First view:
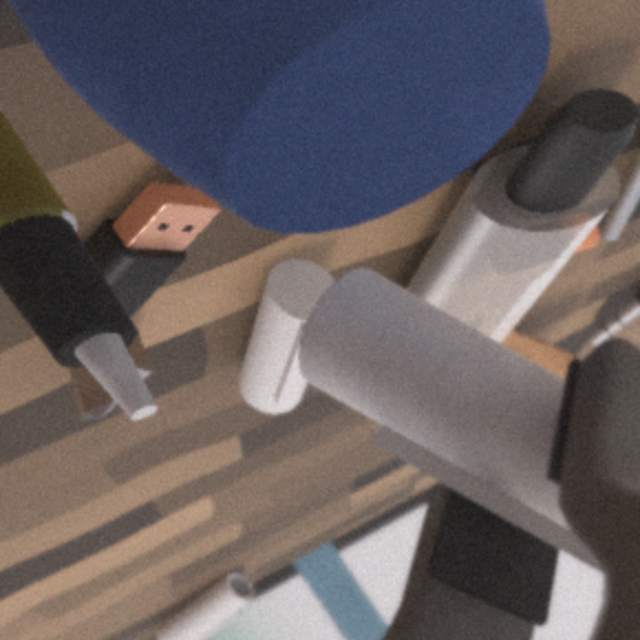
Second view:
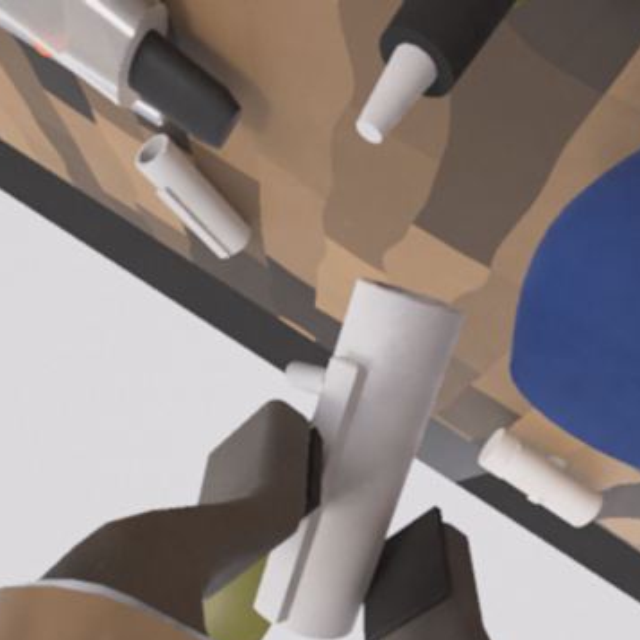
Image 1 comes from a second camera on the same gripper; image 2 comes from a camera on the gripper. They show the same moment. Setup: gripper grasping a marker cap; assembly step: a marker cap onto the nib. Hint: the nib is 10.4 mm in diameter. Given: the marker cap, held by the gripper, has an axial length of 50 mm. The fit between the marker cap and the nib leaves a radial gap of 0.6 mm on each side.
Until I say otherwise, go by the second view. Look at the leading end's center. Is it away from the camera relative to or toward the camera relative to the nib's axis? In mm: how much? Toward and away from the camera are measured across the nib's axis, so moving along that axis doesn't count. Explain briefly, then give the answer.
The second view: leading end at (412, 294), nib at (368, 132)
The first view: leading end at (339, 326), nib at (144, 412)
Let g be the gap along the axis, d the offset away from the second view's camera, and s the offset to the right in the second view
s ≈ 14.9 mm
In the second view it looks 12.8 mm out along the axis: 0.89 g + 0.45 d - 0.04 s = 12.8
In the first view it looks 23.0 mm across the axis (right is positive): 0.98 d + 0.17 s = 23.0
Solving: g = 4.5 mm, d = 20.9 mm
=> 20.9 mm away
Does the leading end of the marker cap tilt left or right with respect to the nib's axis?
left
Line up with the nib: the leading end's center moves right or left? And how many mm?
14.9 mm left
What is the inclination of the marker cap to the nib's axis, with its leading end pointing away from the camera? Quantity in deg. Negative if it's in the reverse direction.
-22
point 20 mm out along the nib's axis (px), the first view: (240, 552)
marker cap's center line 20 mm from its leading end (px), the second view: (366, 430)
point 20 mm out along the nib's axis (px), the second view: (264, 283)
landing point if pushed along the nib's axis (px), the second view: (429, 267)
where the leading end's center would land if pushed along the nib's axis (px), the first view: (317, 293)
